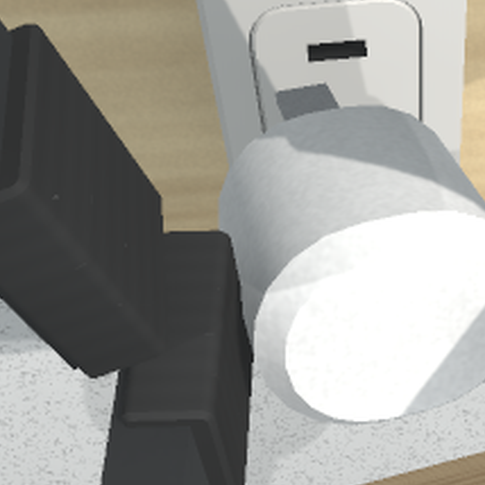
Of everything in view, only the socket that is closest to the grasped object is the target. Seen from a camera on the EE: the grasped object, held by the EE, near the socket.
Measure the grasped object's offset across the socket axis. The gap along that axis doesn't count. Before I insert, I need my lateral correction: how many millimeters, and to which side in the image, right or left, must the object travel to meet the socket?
5.0 mm, right
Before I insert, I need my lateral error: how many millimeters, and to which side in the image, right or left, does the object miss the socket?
5.0 mm, left
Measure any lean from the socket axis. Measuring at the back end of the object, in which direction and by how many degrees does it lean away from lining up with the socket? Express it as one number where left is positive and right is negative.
-9.5°
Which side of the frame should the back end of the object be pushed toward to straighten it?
Left
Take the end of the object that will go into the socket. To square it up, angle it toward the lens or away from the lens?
Toward the lens
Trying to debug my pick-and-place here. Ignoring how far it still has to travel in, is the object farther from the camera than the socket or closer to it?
Farther
